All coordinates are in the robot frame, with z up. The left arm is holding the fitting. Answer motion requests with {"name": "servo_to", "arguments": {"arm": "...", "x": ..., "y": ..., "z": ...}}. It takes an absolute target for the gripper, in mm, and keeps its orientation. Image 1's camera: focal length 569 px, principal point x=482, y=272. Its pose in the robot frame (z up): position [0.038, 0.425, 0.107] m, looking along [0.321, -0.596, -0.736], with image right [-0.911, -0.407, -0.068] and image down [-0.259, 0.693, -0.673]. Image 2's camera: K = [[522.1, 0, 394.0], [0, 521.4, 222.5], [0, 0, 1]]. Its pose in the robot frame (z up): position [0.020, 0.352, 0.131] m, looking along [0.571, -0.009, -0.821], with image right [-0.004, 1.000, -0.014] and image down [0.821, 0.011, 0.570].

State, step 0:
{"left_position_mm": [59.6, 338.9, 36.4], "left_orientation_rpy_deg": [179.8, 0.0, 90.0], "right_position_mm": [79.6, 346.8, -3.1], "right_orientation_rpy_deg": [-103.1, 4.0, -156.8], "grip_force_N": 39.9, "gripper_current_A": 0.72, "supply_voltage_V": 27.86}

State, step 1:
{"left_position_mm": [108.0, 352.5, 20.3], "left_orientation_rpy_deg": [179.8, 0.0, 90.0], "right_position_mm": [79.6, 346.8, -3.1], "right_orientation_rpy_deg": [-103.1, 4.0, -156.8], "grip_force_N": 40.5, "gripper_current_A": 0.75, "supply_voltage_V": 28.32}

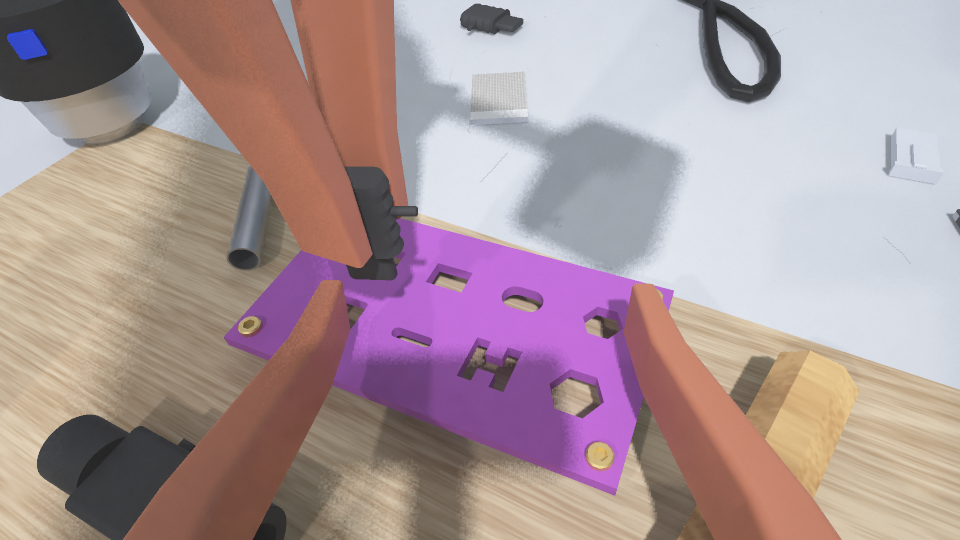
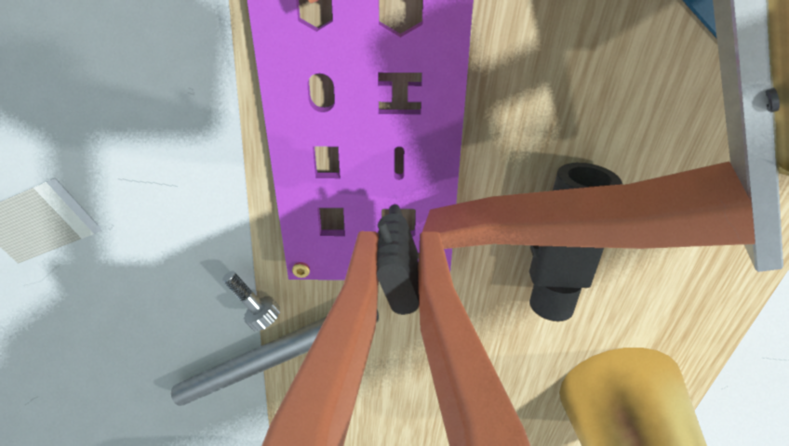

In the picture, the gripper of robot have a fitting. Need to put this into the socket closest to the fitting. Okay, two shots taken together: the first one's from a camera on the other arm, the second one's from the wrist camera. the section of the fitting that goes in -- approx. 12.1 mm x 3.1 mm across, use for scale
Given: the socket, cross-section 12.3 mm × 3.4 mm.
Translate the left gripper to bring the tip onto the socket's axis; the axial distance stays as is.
{"name": "servo_to", "arguments": {"arm": "left", "x": 101.6, "y": 352.3, "z": 20.3}}

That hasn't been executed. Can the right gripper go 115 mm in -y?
{"name": "servo_to", "arguments": {"arm": "right", "x": 79.6, "y": 231.8, "z": -3.1}}
